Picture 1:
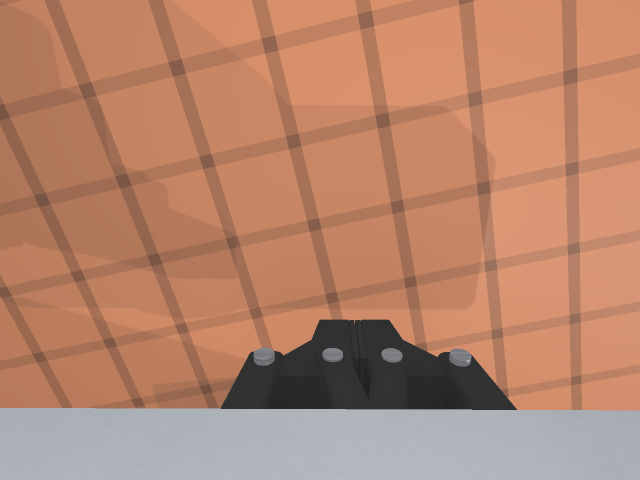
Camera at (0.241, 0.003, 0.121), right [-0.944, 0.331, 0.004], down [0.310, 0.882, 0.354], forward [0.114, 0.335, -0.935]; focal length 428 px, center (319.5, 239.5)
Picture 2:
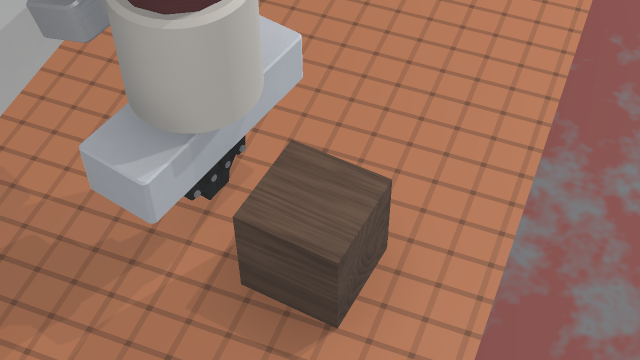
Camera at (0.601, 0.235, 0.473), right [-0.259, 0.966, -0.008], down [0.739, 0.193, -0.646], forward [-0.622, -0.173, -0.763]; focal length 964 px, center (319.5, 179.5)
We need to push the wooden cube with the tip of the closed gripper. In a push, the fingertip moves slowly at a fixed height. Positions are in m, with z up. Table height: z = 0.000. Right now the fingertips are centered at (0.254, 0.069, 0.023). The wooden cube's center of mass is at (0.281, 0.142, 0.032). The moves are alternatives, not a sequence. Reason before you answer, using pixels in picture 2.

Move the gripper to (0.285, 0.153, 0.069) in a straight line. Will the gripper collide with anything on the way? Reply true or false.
Path of the gripper's tip: (210, 185) to (331, 202)
Height above the table: 0.023 m to 0.069 m
After 0.037 m, a finger hits the wooden cube at (288, 150).
Answer: true

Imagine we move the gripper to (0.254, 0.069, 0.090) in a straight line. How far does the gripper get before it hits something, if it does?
Path of the gripper's tip: (210, 185) to (198, 107)
Height above the table: 0.023 m to 0.090 m
Nothing is in the way.
Answer: All the way
